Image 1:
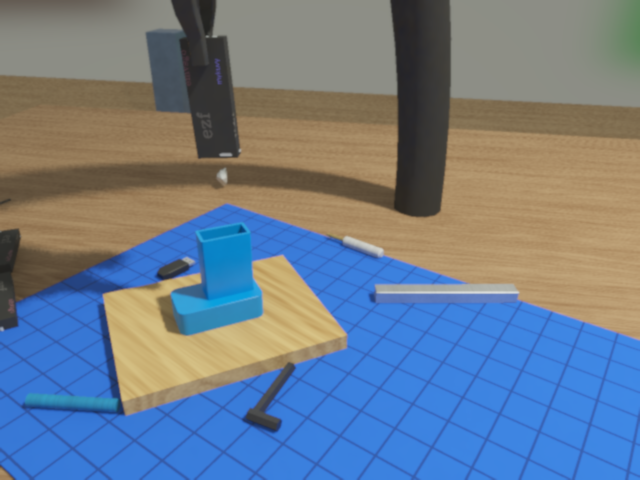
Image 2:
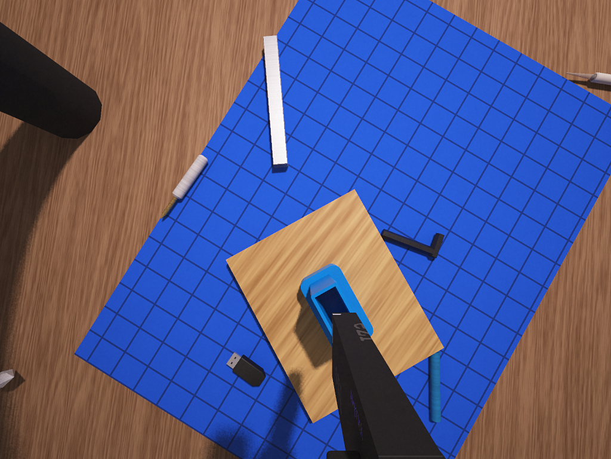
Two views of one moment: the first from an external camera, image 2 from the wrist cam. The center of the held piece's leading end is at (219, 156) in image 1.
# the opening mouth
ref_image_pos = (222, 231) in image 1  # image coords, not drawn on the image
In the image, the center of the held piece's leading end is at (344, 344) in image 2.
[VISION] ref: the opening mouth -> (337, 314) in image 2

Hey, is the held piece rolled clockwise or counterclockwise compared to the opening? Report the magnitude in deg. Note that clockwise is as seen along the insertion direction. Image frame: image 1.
Clockwise, 29°

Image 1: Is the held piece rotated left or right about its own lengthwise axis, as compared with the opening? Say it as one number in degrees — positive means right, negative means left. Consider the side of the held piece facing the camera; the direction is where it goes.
-29

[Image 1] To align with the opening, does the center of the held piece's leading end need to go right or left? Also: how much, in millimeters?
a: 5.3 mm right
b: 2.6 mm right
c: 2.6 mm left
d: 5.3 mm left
c

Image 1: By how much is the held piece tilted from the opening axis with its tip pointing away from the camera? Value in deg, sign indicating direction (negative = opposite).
-1

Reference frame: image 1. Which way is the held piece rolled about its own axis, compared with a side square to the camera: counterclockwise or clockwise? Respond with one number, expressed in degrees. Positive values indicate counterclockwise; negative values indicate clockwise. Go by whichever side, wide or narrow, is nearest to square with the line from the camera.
-16

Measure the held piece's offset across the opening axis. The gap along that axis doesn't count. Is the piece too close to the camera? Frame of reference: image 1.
No.

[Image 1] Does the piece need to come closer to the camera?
Yes.

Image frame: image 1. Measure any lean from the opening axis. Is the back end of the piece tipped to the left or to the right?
left

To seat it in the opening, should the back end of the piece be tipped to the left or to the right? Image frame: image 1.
right
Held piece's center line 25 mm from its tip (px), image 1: (215, 124)
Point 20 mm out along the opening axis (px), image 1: (221, 210)
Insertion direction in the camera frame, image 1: [-0.01, 0.88, 0.48]
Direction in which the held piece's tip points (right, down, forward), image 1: [0.04, 0.88, 0.47]
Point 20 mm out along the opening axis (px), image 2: (341, 322)
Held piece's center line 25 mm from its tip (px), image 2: (352, 369)
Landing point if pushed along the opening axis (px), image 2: (331, 312)
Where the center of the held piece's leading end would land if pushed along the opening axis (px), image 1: (225, 229)
